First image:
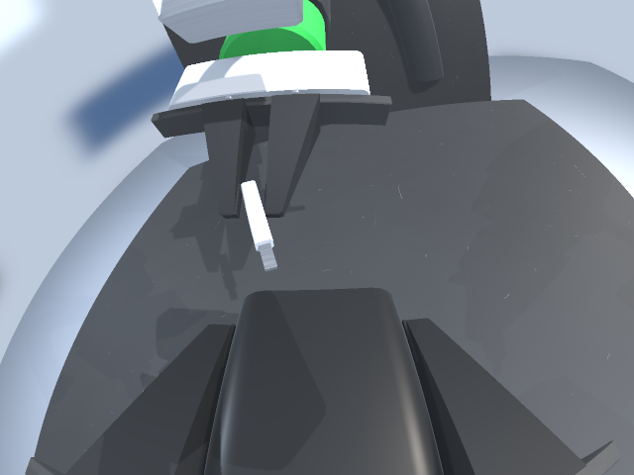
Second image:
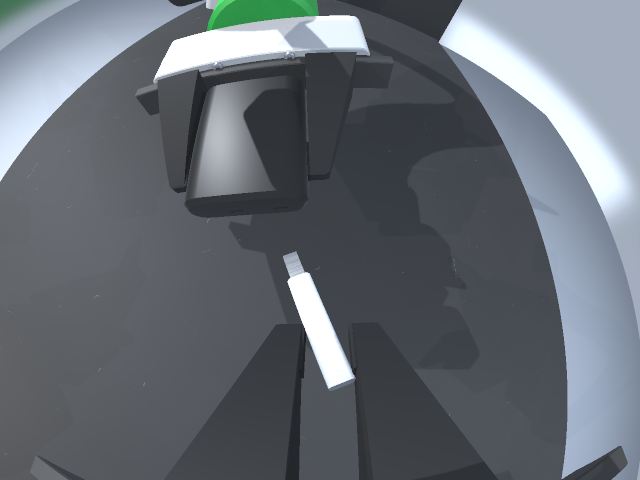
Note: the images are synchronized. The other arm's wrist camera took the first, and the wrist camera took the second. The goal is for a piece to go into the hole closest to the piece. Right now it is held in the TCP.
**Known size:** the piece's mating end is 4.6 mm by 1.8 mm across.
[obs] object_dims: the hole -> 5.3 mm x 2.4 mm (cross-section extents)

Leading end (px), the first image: [271, 269]
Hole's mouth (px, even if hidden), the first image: [276, 312]
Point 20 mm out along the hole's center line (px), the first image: [281, 272]
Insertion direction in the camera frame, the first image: [0.02, 0.51, -0.86]
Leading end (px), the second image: [289, 255]
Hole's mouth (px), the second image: [281, 208]
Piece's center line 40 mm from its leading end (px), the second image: [336, 371]
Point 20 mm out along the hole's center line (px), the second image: [282, 263]
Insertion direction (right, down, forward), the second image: [-0.05, -0.96, 0.27]
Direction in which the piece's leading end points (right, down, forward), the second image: [-0.35, -0.69, 0.63]
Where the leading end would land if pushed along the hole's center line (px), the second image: [288, 203]
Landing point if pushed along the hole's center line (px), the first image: [264, 304]
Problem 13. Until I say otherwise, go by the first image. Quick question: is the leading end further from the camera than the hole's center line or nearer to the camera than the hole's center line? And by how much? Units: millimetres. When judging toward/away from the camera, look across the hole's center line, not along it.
Nearer, 2.6 mm
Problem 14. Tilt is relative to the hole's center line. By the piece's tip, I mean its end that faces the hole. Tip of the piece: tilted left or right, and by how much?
Right by 24°
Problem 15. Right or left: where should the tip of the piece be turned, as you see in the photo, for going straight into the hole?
left
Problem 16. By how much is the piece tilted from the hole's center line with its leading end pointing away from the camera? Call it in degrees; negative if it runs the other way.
21
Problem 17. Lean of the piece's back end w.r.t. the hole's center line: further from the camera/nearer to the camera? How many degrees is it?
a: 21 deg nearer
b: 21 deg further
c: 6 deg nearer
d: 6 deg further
a
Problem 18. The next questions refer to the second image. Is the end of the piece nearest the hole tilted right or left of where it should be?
left
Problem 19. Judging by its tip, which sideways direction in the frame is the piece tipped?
Left
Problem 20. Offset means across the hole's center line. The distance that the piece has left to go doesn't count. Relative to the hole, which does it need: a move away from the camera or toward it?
away
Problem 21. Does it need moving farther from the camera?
Yes.
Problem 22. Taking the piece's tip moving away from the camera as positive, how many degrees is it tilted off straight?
28°
